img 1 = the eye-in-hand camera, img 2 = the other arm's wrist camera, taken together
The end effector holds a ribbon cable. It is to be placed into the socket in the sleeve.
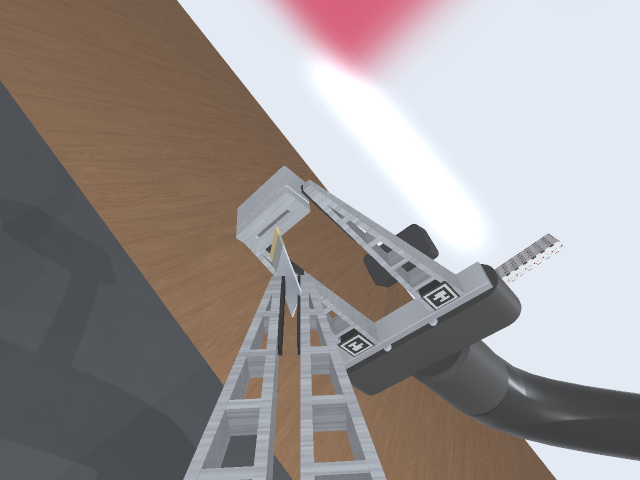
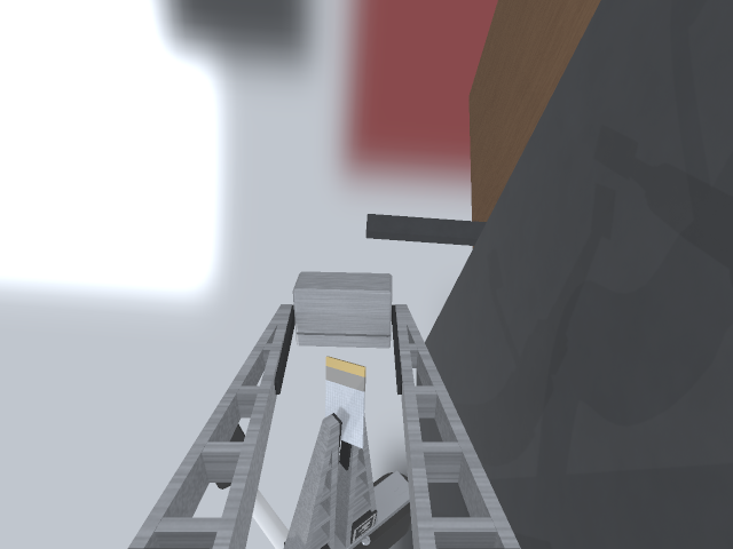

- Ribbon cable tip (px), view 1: (273, 241)
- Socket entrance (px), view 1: (272, 224)
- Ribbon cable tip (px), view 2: (345, 361)
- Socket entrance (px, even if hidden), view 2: (344, 335)
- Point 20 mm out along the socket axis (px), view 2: (345, 376)
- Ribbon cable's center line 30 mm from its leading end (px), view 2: (343, 432)
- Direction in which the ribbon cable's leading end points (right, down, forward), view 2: [0.03, -0.99, -0.12]
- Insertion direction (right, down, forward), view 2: [0.00, -0.90, -0.44]
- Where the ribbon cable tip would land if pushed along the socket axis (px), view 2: (345, 335)
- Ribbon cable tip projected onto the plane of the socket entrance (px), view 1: (272, 224)

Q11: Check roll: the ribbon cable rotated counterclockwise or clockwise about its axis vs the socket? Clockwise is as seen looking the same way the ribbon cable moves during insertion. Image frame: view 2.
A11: Counterclockwise

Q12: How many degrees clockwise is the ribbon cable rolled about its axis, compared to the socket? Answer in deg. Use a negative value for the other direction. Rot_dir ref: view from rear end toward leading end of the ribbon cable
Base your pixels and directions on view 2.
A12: -37

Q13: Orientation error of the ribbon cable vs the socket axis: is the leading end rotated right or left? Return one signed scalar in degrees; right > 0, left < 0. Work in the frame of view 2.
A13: 3

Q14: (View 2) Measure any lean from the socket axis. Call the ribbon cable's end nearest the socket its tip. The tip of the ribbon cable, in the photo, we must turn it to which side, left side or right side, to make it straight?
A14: left

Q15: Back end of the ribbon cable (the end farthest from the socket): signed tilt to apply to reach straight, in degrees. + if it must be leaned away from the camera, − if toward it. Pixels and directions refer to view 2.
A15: 19°

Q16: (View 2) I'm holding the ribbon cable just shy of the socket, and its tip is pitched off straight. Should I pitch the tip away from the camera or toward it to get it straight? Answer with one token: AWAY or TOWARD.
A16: TOWARD

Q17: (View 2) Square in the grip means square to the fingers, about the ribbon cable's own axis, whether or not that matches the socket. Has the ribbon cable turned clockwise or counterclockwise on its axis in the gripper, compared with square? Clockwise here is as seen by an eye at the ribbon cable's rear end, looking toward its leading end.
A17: Clockwise
